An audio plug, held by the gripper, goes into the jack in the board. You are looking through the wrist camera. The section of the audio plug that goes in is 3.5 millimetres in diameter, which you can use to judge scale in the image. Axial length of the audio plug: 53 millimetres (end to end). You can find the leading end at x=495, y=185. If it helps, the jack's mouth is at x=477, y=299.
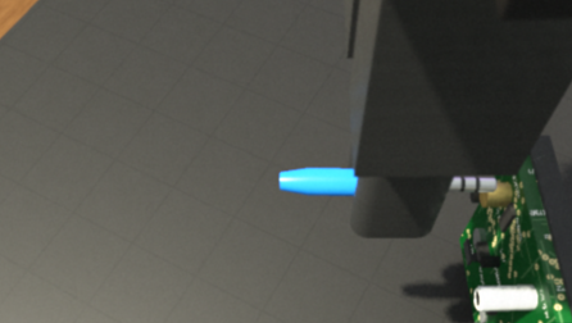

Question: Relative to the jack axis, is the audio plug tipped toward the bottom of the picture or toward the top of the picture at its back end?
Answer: Up
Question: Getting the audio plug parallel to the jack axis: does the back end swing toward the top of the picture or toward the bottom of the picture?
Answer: Down
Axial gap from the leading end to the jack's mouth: 2.1 mm
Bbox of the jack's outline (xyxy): [475, 291, 480, 306]
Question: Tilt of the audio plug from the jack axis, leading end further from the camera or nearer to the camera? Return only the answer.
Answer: Nearer
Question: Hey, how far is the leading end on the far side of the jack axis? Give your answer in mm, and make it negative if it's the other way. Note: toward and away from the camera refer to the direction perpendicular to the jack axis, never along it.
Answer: -22.2
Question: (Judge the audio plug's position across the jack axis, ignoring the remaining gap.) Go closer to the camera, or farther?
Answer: Farther.
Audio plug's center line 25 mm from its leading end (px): x=392, y=183
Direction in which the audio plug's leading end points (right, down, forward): [1.00, 0.03, -0.07]
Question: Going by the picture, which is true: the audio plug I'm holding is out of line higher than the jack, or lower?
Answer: higher
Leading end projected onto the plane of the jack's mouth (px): x=504, y=184
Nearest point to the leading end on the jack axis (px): x=470, y=299
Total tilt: 4°
